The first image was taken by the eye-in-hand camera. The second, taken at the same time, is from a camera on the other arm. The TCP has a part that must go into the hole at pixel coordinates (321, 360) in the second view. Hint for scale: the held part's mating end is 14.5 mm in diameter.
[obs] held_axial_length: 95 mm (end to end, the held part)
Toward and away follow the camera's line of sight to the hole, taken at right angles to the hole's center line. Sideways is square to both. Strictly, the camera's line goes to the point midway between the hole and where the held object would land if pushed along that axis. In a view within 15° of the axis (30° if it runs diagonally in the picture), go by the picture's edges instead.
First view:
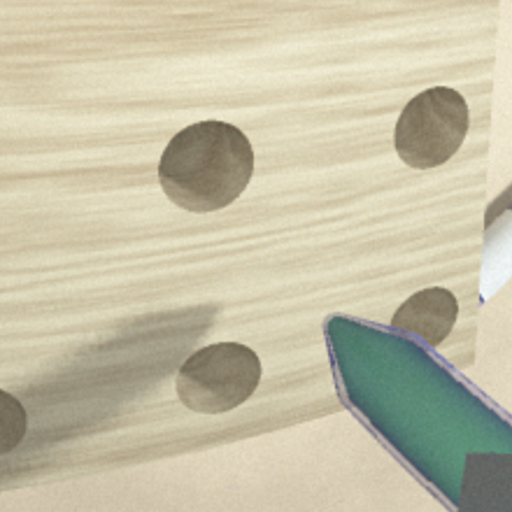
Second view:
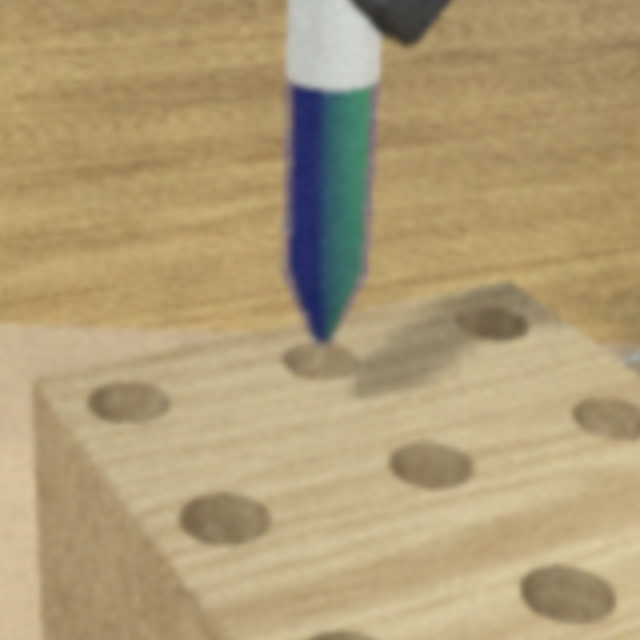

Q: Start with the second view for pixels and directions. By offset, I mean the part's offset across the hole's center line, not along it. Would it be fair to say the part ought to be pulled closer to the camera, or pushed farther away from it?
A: pushed
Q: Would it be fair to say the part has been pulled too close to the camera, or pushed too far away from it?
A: pulled
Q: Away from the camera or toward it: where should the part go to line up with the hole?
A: Away from it
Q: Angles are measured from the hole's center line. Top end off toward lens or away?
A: away
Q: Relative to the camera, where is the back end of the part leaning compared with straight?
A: Away from the camera
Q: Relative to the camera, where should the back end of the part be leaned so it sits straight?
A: Toward the camera
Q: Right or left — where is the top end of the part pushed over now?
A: It is pushed over to the left.
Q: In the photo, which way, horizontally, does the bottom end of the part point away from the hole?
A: Right
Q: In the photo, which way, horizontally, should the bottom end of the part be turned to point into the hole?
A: Left
